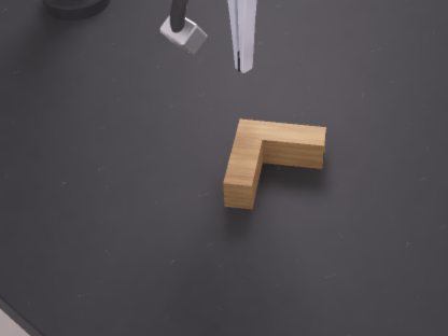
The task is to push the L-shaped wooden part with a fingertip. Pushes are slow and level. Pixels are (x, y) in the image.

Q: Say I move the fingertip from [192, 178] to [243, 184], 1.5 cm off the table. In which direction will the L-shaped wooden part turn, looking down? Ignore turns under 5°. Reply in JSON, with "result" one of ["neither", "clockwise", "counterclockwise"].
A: {"result": "counterclockwise"}
